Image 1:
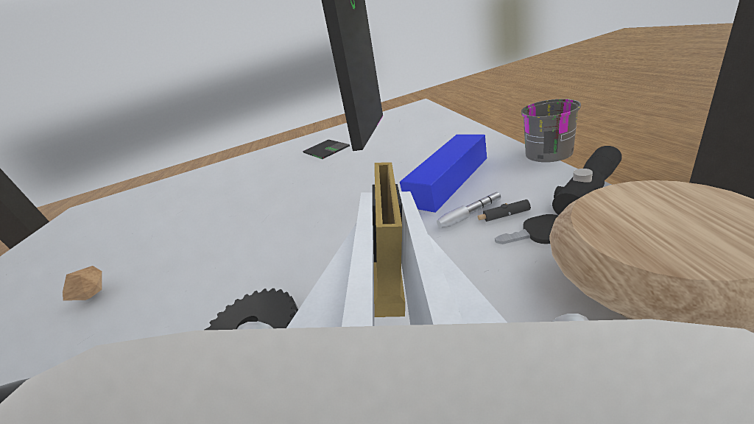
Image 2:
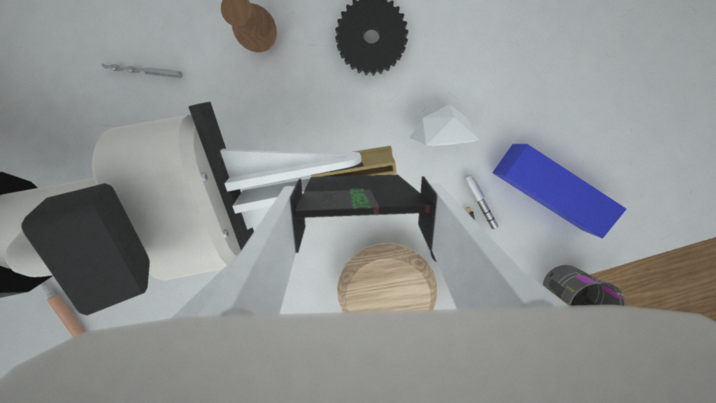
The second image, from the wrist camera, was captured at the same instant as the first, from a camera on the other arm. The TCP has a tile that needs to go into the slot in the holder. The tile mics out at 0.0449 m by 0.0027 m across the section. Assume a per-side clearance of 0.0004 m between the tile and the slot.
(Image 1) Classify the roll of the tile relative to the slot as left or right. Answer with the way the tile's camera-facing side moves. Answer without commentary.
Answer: Left
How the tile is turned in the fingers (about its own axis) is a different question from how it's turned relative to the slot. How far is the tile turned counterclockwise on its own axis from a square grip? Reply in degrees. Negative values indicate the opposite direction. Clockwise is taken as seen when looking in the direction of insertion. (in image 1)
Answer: 0
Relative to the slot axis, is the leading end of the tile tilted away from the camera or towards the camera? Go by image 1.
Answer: Towards
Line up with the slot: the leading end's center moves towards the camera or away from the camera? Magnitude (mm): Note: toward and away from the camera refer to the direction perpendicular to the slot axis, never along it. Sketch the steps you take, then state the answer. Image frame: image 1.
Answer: Image 1: leading end at [371, 130], slot at [385, 188]
Image 2: leading end at [354, 178], slot at [354, 174]
Let g be the gap along the axis, d the offset away from image 1's camera, and s the offset to the right in image 1
s ≈ -4.5 mm
In image 1 it looks 18.0 mm out along the axis: 0.9 g + 0.43 d + 0.01 s = 18.0
In image 2 it looks 0.3 mm across the axis (right is positive): 1.0 d + 0.1 s = 0.3
Solving: g = 19.7 mm, d = 0.8 mm
Answer: 0.8 mm towards
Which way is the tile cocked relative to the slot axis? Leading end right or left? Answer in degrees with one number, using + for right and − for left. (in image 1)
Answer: 9
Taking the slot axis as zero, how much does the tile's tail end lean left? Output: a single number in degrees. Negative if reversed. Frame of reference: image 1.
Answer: 9
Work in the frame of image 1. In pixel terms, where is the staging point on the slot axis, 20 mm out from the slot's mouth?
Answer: [385, 129]
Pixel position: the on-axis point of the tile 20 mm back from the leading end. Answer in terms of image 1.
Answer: [358, 60]
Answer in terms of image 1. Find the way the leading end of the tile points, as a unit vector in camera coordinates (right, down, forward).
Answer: [0.17, 0.89, 0.43]
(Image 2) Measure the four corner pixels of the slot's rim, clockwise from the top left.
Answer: [314, 177], [392, 165], [393, 171], [316, 183]
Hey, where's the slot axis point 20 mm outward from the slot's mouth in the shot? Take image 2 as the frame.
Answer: [354, 186]
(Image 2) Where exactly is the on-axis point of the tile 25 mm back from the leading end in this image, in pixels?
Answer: [358, 188]
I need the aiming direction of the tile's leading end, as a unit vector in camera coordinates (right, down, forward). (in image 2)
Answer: [-0.07, -0.25, 0.97]
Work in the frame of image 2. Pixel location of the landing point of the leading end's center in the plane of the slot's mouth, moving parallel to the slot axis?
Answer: [354, 166]
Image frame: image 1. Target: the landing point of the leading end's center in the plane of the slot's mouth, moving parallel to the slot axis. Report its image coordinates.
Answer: [372, 187]
